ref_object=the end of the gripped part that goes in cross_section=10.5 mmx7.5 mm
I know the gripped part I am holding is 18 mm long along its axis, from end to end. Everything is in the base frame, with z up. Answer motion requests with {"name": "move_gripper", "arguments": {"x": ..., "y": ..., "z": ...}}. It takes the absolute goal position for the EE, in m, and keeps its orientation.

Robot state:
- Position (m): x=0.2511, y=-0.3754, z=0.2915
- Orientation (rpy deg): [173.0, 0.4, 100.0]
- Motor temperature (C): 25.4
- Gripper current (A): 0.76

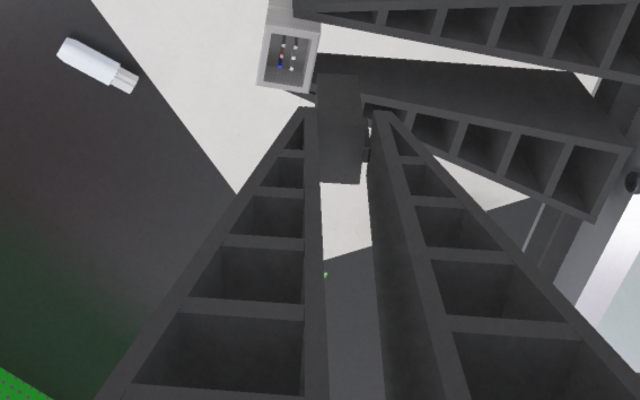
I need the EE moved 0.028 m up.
{"name": "move_gripper", "arguments": {"x": 0.2511, "y": -0.3754, "z": 0.3195}}
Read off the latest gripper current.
0.76 A
